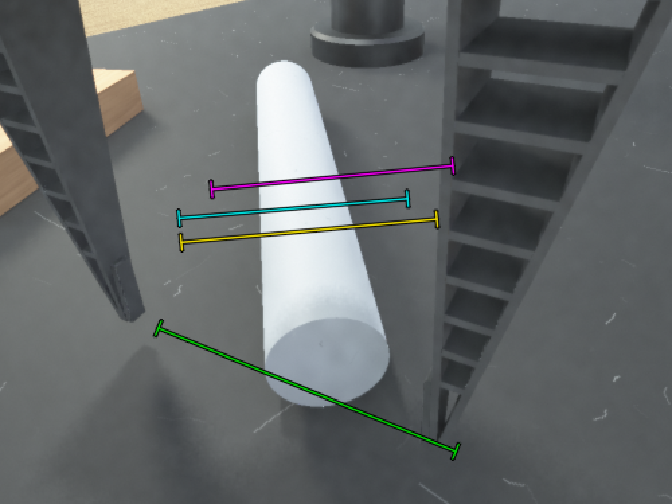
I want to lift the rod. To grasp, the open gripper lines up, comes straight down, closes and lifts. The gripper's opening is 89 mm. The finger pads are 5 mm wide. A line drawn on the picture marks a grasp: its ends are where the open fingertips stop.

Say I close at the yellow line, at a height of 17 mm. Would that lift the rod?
Yes
